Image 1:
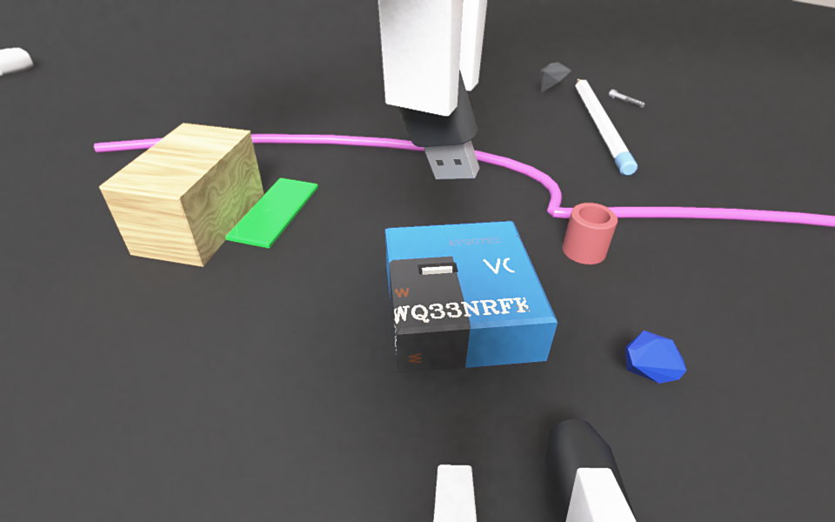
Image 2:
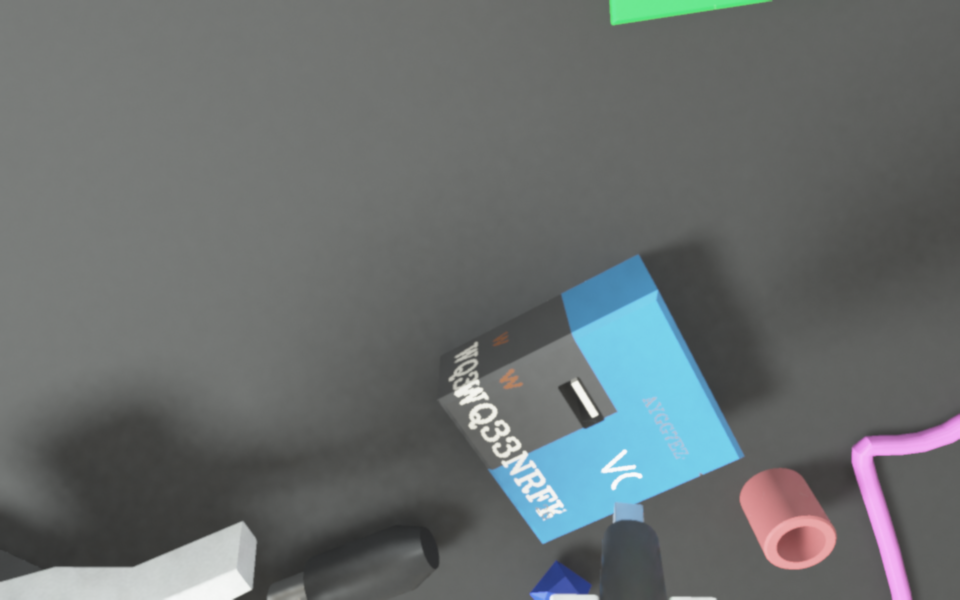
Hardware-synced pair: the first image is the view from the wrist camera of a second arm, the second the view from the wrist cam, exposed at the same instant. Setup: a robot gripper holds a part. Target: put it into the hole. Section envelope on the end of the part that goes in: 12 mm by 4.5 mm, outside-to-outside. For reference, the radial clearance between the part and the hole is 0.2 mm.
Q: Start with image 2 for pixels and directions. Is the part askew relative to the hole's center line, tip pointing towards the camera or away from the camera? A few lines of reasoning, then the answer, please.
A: Tip at [626, 536]
10 mm back along its center line: [627, 568]
If it were straight, that would be at [639, 585]
The difference has a component of 15.7 px towards the camera
At about 4.71 px/mm, that's 15.7 / 4.71 = 3.3 mm
Its back end leans asin(3.3 / 10) = 19° that way, so its tip points away from the camera
Answer: away

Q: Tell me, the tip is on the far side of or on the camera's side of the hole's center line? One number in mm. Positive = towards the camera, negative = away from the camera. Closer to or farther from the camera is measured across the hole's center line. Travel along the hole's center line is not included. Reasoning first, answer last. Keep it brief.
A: Image 2: tip at [626, 536], hole at [581, 403]
Image 1: tip at [457, 174], hole at [437, 268]
Let g be the gap along the axis, d the offset away from image 2's camera, and s the offset to the right in image 2
s ≈ 1.8 mm
In image 2 it looks 22.7 mm out along the axis: 0.58 g + 0.81 d - 0.01 s = 22.7
In image 1 it looks 26.3 mm out along the axis: 0.75 g - 0.05 d + 0.66 s = 26.3
Solving: g = 33.7 mm, d = 3.9 mm
Answer: -3.9

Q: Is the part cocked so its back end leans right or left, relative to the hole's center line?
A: left

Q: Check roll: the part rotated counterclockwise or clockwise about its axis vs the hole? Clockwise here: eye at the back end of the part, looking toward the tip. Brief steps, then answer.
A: Across its tip, its midline runs from [612, 535] to [640, 538]
Matched to the hole, that would run from [613, 542] to [638, 531]
So it's rolled about 31° clockwise
Answer: clockwise
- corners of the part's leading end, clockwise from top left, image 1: [441, 169], [480, 168], [475, 178], [435, 179]
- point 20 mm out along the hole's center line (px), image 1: [440, 216]
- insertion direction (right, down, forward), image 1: [-0.01, 0.76, 0.65]
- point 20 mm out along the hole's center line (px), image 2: [597, 467]
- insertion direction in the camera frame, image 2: [-0.01, -0.45, 0.89]
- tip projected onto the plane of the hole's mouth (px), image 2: [594, 416]
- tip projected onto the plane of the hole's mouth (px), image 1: [450, 265]

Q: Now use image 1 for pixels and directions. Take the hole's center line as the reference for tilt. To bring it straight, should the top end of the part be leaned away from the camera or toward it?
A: Lean it 5 degrees away from the camera.

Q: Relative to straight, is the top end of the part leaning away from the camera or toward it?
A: It leans 5 degrees toward the camera.
